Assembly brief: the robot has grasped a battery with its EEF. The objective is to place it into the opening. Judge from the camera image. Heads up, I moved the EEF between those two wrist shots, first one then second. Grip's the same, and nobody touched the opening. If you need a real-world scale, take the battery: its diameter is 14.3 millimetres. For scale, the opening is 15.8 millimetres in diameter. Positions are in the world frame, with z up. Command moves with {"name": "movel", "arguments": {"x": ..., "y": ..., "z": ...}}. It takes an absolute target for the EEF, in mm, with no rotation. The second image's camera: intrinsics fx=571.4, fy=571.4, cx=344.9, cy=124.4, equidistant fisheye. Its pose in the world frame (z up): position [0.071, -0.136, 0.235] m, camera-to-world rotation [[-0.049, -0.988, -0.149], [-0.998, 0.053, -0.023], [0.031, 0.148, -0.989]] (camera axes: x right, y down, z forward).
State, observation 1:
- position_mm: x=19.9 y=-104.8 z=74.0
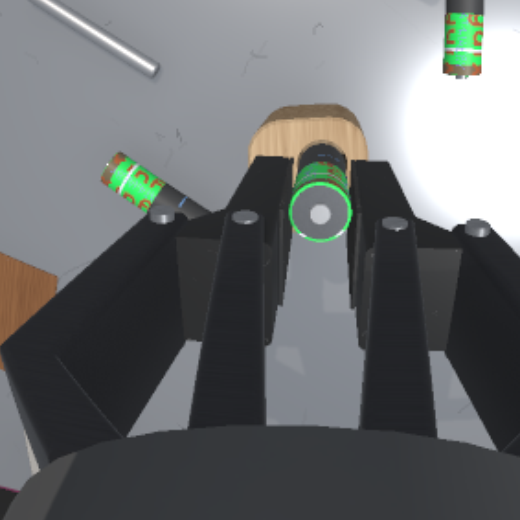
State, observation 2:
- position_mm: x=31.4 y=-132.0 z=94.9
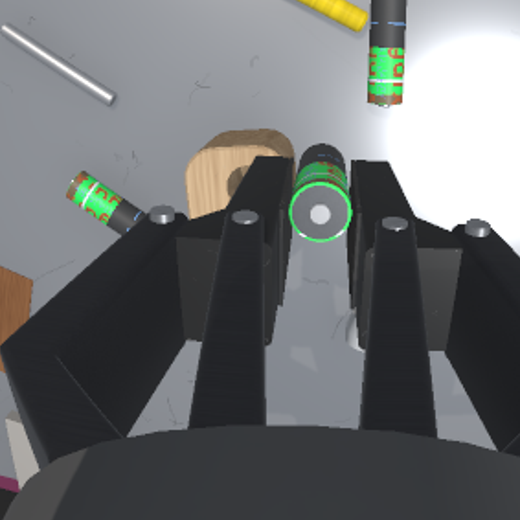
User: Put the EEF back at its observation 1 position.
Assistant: {"name": "movel", "arguments": {"x": 19.9, "y": -104.8, "z": 74.0}}
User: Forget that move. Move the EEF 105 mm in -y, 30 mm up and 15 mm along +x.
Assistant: {"name": "movel", "arguments": {"x": 46.4, "y": -237.0, "z": 124.9}}
